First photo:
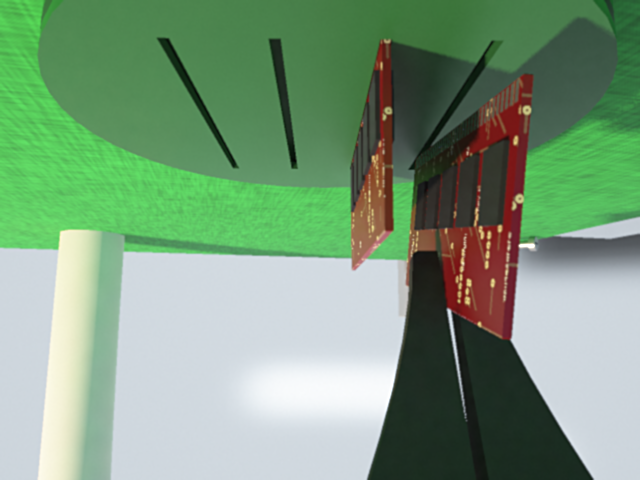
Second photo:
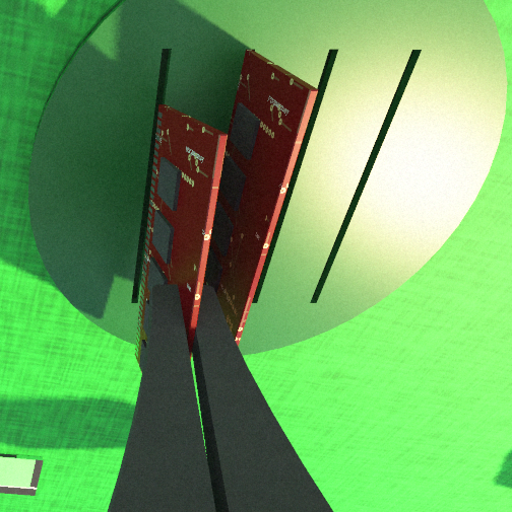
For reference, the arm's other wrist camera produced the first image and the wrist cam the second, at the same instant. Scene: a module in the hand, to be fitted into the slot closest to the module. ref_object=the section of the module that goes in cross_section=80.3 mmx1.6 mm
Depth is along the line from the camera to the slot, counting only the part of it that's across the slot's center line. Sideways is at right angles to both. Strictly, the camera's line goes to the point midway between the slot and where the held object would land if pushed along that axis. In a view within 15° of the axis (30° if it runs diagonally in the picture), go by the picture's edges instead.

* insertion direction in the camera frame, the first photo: [0.00, -0.99, 0.15]
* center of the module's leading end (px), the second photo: (147, 244)
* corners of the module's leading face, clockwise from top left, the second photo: (158, 111), (163, 111), (139, 349), (135, 349)
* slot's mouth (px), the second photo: (148, 197)

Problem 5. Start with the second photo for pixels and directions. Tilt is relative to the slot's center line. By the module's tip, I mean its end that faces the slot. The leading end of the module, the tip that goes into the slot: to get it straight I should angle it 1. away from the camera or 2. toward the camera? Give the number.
2

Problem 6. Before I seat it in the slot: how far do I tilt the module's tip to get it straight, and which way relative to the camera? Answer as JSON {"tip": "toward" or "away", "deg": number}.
{"tip": "toward", "deg": 7}
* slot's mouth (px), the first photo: (440, 125)
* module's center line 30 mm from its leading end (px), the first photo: (443, 254)
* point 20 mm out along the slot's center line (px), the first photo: (443, 197)
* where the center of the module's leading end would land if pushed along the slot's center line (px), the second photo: (144, 233)

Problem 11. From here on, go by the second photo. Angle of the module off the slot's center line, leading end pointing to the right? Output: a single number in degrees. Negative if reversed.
-7

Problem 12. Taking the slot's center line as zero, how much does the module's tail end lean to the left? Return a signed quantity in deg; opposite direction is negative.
-7
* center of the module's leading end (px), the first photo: (453, 130)
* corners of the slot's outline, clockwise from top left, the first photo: (489, 44), (501, 44), (415, 168), (408, 168)

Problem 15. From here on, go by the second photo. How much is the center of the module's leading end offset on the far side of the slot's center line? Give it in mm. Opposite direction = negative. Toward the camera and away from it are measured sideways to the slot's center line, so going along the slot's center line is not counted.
11.8

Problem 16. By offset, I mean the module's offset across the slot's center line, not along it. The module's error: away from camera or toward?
Away from the camera.
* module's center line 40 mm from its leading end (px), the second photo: (191, 315)
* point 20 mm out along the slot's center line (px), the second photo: (160, 232)
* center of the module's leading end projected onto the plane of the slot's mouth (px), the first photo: (452, 105)
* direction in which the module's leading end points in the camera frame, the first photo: [0.08, -1.00, -0.01]

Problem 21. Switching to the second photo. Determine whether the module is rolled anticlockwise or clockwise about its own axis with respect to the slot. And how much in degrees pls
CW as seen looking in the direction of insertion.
0°

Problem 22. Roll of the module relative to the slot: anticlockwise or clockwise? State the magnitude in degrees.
0°
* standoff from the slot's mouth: 6.4 mm

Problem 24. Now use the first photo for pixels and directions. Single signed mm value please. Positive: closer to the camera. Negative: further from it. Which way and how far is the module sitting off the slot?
12.2
